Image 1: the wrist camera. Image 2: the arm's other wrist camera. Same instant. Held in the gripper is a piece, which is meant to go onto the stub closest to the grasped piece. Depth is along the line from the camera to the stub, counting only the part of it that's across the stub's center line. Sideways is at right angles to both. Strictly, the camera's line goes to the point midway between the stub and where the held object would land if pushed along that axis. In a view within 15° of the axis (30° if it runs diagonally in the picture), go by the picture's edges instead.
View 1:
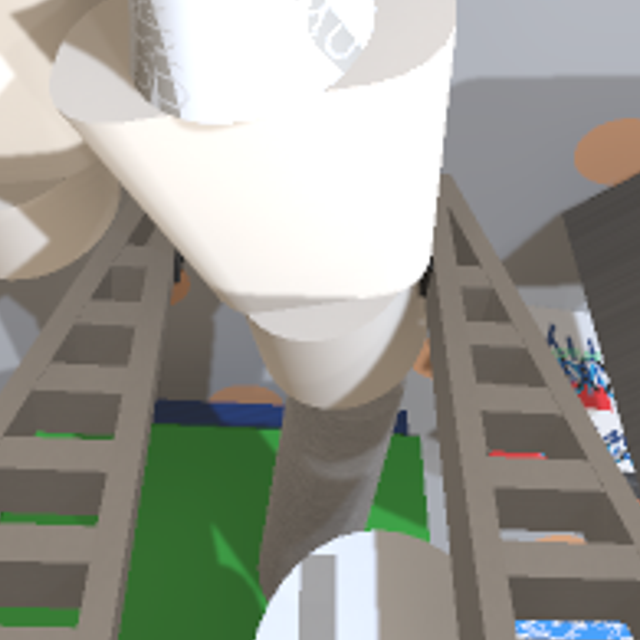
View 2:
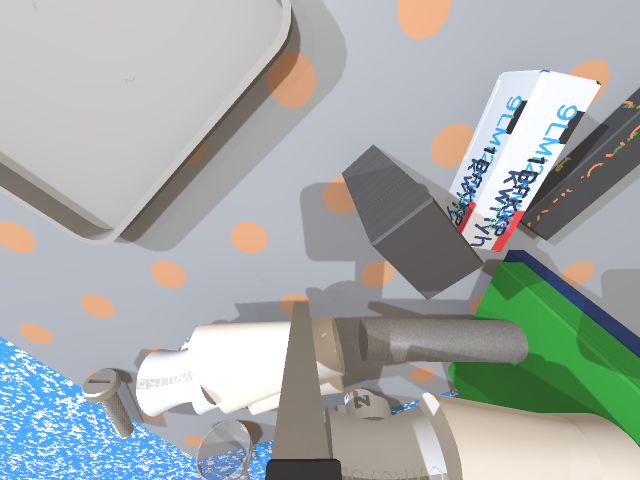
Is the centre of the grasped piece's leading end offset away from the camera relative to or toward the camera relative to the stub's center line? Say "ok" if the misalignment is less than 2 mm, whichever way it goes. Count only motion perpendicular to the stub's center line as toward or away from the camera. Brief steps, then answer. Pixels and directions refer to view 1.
View 1: leading end at (343, 321), stub at (351, 361)
View 2: leading end at (338, 343), stub at (362, 339)
Let g be the gap along the axis, d the offset away from view 1's camera, and s the offset to the right in view 1
s ≈ -2.4 mm
In view 1 it looks 4.7 mm out along the axis: 0.53 g + 0.85 d + 0.01 s = 4.7
In view 2 it looks 10.5 mm out along the axis: 0.97 g + 0.1 d - 0.2 s = 10.5
Solving: g = 10.4 mm, d = -0.9 mm
Final answer: ok

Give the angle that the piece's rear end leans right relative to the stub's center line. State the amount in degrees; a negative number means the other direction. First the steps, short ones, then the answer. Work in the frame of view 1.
Leading end at (343, 321)
50 mm back along its center line: (264, 69)
If it were straight, that would be at (398, 61)
The difference has a component of 127.1 px left
At about 8.59 px/mm, that's 127.1 / 8.59 = 14.8 mm
Its rear end leans asin(14.8 / 50) = 17° that way, so its leading end points right
Final answer: -17

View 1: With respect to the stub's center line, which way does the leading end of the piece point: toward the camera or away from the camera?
away
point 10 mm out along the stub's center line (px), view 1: (360, 321)
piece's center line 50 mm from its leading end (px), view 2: (229, 366)
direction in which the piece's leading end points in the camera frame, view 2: [0.97, -0.24, -0.10]
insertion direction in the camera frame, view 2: [1.00, 0.03, 0.05]
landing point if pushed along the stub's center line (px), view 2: (362, 343)
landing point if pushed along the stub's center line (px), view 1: (334, 363)

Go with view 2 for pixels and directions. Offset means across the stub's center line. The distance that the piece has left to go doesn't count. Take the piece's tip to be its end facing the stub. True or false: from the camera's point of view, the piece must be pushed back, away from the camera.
False

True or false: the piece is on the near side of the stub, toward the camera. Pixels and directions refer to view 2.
False
